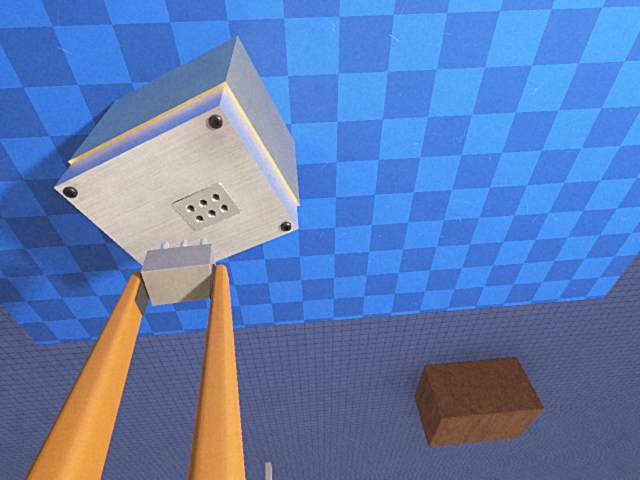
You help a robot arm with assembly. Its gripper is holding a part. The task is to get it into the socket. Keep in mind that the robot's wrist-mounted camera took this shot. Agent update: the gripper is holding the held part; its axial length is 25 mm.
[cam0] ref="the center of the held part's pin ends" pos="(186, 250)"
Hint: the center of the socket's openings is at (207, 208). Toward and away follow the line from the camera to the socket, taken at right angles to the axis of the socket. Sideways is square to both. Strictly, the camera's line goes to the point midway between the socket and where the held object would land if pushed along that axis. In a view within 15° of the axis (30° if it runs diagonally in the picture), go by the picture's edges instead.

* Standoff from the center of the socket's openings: 45 mm
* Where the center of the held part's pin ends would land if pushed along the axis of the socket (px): (200, 192)

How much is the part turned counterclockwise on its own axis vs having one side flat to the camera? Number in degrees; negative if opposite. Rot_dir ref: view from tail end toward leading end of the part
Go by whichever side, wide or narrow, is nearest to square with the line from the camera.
19.1

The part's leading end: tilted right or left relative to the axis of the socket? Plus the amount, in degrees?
Left, 2.1°

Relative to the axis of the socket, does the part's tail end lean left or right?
Right
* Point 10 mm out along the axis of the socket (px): (204, 219)
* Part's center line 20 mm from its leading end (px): (181, 278)

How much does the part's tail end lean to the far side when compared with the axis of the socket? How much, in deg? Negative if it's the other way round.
-10.3

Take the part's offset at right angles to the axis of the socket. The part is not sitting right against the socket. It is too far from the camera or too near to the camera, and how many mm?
Too near to the camera, by 10 mm.
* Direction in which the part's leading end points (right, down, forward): [-0.19, -0.54, 0.82]

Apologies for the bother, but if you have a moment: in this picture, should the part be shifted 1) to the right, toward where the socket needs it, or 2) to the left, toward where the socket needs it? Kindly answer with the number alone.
1

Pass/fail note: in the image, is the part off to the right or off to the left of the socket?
Off to the left

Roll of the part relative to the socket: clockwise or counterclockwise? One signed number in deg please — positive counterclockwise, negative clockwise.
-24.3
